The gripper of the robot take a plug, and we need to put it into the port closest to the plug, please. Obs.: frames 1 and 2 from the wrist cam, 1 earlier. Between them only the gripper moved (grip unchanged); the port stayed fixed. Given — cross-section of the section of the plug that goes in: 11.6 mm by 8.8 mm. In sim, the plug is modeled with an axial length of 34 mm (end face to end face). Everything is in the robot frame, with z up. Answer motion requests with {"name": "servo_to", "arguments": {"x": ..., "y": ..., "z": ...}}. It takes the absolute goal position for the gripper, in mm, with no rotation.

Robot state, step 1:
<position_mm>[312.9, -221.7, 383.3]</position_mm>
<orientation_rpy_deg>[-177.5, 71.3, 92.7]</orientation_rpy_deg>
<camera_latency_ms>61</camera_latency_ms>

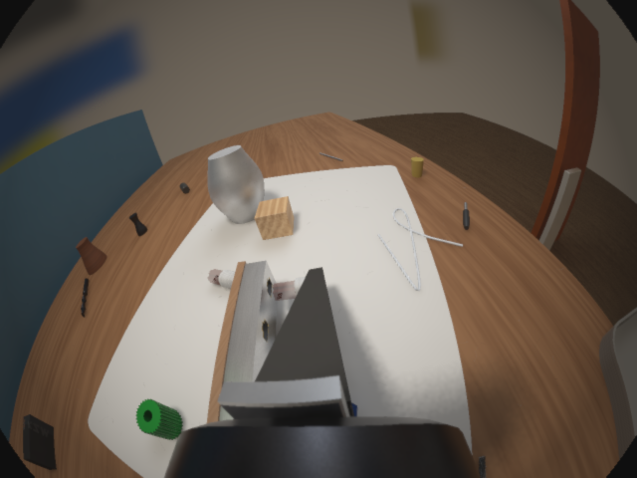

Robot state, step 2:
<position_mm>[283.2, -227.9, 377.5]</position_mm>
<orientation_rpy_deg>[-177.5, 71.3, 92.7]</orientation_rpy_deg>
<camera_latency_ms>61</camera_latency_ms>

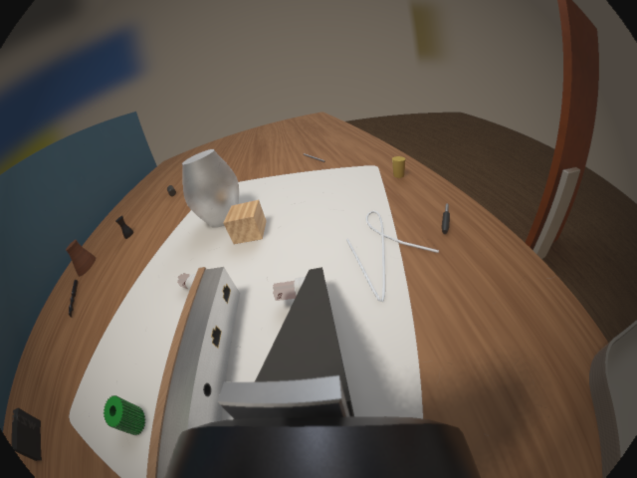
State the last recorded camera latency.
61 ms
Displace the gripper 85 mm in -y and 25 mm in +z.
{"name": "servo_to", "arguments": {"x": 283.2, "y": -312.9, "z": 402.5}}
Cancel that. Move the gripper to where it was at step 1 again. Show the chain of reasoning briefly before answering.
Now at [283.2, -227.9, 377.5]
Move by [29.7, 6.2, 5.8]
x: 283.2 + 29.7 = 312.9
y: -227.9 + 6.2 = -221.7
z: 377.5 + 5.8 = 383.3
Answer: {"name": "servo_to", "arguments": {"x": 312.9, "y": -221.7, "z": 383.3}}
